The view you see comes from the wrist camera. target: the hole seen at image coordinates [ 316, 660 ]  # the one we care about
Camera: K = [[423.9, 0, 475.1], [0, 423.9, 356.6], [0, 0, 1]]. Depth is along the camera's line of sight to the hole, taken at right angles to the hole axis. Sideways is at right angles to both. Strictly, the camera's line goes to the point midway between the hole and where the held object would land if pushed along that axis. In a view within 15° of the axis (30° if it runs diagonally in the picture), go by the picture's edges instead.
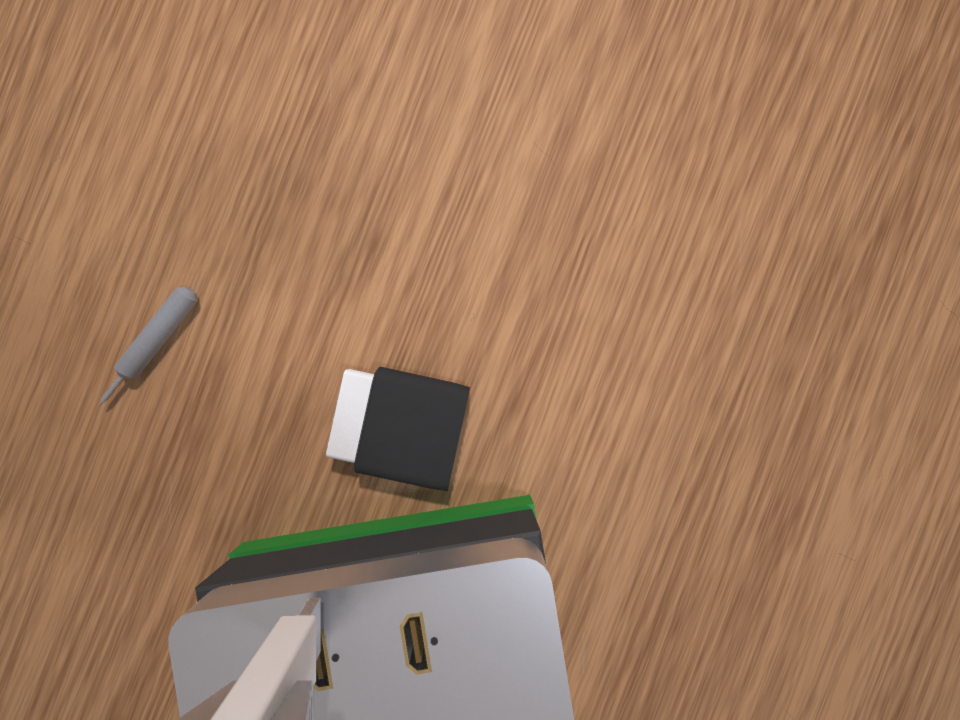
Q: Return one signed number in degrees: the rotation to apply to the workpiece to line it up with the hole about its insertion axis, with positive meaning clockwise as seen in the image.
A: -9
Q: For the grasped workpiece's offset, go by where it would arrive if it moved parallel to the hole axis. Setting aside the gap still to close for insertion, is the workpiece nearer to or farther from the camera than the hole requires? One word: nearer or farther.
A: nearer
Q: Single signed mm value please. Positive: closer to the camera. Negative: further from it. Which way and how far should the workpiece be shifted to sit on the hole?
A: -9.9
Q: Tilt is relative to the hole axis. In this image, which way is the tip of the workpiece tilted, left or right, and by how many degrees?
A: Left, 2 degrees
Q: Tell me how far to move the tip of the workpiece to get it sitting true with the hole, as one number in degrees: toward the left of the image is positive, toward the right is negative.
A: -2°
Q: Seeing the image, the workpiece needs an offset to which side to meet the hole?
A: The right
